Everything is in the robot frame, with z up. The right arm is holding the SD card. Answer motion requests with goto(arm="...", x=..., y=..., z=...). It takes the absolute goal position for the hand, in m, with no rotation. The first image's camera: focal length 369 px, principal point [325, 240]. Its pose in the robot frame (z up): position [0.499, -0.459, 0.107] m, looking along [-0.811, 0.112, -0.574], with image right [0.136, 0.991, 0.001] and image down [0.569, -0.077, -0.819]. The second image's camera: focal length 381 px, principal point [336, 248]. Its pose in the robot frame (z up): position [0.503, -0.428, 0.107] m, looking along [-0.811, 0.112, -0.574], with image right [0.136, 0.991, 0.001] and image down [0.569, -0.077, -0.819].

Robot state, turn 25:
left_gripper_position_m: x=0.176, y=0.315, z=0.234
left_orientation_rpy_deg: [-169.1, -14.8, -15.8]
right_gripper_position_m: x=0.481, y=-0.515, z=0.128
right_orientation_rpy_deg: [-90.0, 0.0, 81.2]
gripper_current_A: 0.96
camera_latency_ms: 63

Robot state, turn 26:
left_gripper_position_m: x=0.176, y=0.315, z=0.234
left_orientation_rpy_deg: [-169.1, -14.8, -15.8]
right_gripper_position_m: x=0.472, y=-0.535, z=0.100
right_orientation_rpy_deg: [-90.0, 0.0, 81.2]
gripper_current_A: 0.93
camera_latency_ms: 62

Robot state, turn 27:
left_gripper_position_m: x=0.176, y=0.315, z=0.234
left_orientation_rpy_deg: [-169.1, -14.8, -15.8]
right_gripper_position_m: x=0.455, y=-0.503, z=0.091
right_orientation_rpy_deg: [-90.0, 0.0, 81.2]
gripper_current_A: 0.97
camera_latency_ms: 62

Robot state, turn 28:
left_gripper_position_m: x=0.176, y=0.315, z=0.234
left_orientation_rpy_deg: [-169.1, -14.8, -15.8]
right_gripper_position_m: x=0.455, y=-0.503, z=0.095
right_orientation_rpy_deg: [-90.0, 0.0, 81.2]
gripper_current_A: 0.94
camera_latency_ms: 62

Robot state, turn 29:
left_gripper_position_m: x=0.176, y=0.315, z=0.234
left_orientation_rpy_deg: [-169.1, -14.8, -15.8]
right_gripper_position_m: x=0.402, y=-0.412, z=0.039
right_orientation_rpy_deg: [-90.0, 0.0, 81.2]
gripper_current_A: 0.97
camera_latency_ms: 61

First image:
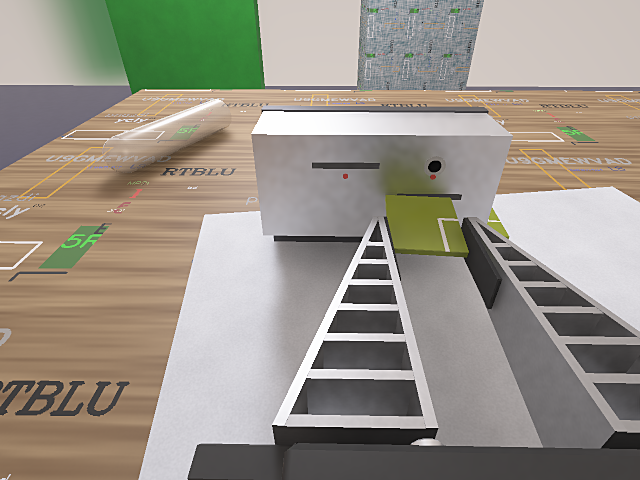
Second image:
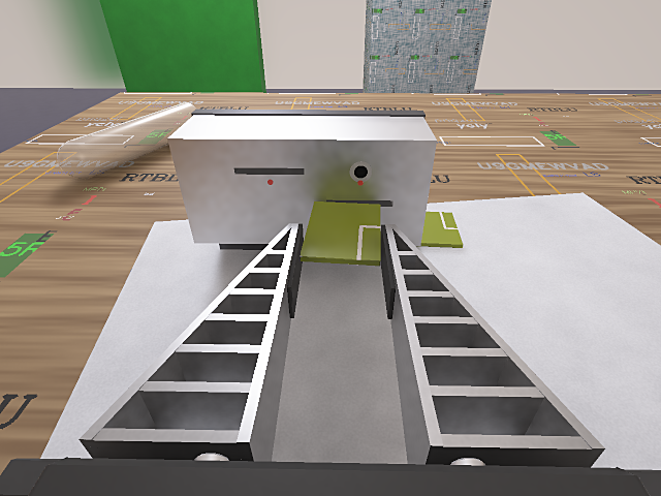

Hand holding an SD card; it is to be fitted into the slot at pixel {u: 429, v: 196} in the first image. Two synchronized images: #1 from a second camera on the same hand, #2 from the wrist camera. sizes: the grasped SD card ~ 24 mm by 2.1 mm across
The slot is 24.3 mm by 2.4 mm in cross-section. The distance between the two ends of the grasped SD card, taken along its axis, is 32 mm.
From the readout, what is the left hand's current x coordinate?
0.176

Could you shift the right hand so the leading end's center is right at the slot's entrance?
goto(arm="right", x=0.402, y=-0.407, z=0.039)
